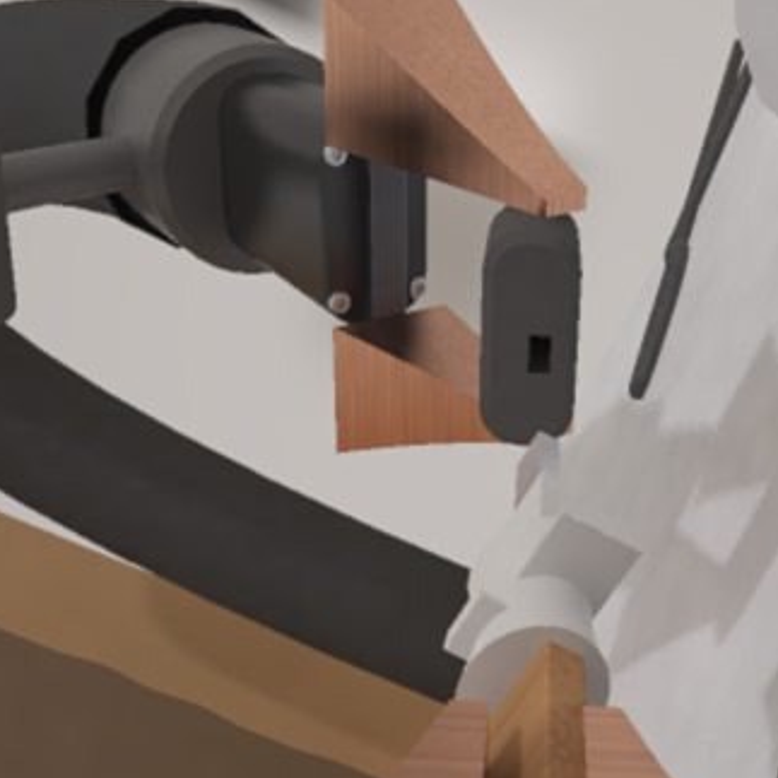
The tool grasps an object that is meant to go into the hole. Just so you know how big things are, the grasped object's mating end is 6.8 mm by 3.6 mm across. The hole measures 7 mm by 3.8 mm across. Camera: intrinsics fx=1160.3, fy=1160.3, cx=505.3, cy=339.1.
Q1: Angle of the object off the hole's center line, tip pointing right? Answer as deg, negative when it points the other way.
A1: 0.0
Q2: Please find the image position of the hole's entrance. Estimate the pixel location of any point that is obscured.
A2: [539, 354]
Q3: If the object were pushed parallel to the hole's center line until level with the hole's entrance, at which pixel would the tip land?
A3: [540, 380]
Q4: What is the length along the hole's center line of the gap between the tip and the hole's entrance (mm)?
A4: 26
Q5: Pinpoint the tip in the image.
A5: [538, 452]
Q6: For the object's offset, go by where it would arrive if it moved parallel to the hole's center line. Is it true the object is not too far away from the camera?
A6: No
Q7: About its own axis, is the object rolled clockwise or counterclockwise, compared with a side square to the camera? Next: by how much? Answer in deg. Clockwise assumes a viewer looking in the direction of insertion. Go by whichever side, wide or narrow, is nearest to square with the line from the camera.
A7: 28.9° clockwise
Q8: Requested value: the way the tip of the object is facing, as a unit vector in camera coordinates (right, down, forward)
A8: [0.04, -0.38, 0.92]
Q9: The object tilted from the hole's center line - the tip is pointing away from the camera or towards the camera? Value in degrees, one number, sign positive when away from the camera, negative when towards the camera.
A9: 0.0
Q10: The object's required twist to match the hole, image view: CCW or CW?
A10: CCW
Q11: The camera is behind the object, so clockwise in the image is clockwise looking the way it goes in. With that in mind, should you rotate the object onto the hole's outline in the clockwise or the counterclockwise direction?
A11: Rotate it in the counterclockwise direction.
